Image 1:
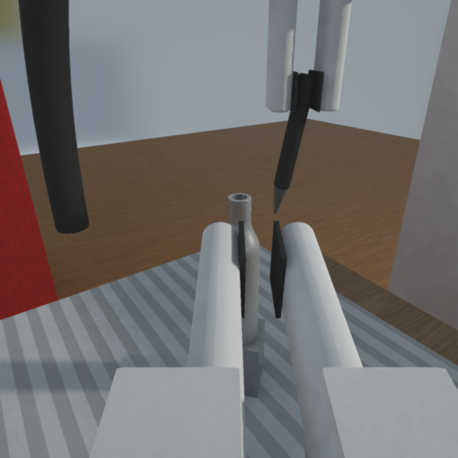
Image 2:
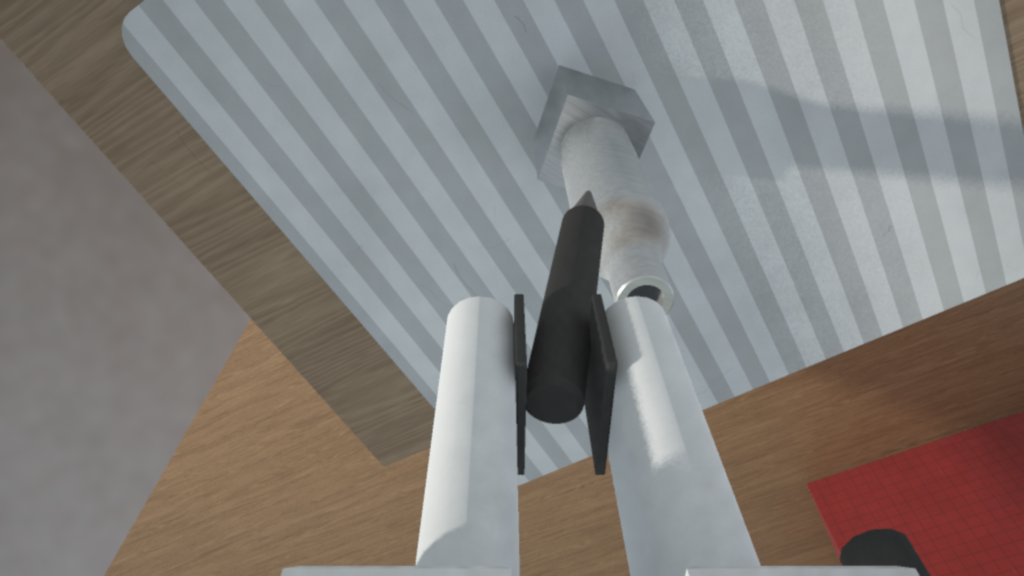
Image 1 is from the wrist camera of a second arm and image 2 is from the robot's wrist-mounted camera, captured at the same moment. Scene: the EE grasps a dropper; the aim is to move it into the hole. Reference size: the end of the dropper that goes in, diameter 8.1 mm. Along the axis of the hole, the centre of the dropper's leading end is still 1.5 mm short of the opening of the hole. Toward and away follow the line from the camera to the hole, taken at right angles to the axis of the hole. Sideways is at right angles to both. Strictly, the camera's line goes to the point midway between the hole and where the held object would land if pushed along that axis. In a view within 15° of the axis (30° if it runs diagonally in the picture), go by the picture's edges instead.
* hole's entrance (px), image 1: (239, 197)
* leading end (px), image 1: (275, 213)
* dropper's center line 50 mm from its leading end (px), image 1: (295, 129)
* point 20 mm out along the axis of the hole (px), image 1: (239, 168)
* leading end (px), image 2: (588, 193)
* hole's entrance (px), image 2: (644, 301)
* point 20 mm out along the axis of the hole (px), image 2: (659, 344)
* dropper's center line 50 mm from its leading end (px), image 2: (569, 302)
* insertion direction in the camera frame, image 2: [0.00, -0.53, 0.85]
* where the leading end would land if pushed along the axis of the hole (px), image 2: (587, 190)
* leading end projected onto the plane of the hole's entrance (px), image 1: (274, 215)

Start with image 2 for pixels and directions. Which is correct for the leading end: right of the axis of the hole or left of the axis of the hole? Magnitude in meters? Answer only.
left, 0.0057 m

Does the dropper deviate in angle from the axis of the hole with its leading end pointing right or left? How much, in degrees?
right, 10°

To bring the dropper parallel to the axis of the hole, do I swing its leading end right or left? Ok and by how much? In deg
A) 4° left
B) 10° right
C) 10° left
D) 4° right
C

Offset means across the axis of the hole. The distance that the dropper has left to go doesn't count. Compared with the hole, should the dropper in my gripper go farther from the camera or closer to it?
It should go farther from the camera.
